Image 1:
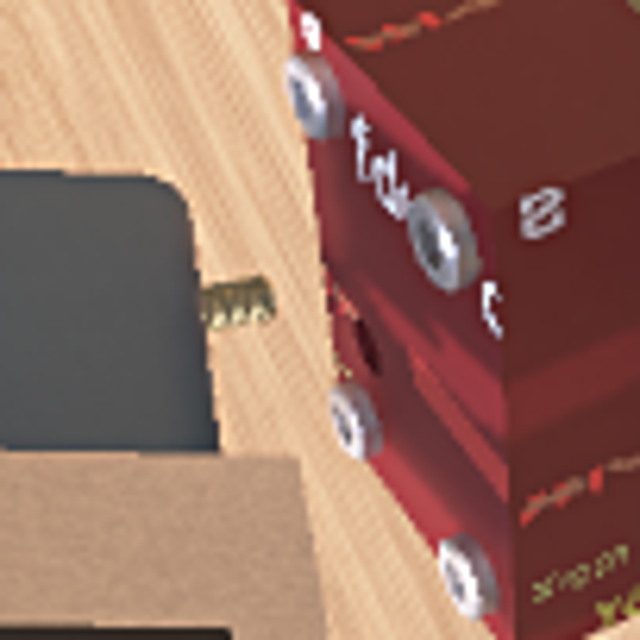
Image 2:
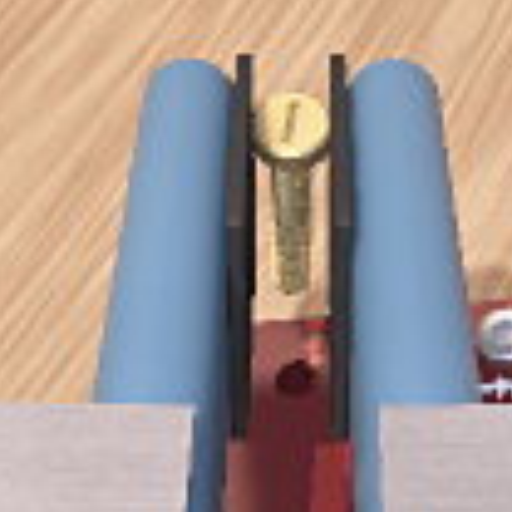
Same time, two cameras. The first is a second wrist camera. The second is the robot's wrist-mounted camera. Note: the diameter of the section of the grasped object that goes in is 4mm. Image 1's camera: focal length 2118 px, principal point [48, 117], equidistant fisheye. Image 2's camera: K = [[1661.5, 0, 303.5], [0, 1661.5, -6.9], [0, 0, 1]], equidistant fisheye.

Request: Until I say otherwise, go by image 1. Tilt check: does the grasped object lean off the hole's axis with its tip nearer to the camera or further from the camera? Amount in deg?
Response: Unclear from this view: somewhere between 11° nearer and 18° further. A closer look or another angle would help.
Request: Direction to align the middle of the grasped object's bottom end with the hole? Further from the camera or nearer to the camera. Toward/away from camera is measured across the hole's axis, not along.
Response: nearer
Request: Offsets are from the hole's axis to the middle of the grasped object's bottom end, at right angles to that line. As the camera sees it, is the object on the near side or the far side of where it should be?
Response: the far side
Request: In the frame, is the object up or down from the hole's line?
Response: It's up from the line in the frame.
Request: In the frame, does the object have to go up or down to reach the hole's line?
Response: It has to go down in the frame.
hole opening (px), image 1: [367, 347]
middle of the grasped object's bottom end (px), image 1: [266, 297]
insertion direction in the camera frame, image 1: [0.93, -0.32, 0.18]
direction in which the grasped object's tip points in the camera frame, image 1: [0.92, -0.14, 0.36]
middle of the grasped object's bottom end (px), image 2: [292, 280]
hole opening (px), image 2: [296, 378]
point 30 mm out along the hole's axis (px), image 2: [216, 202]
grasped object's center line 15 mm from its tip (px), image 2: [291, 199]
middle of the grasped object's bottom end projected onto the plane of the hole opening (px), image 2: [302, 303]
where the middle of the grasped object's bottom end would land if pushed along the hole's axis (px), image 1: [315, 279]
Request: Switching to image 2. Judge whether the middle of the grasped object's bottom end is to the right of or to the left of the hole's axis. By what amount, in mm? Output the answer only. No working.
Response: 3.8 mm right
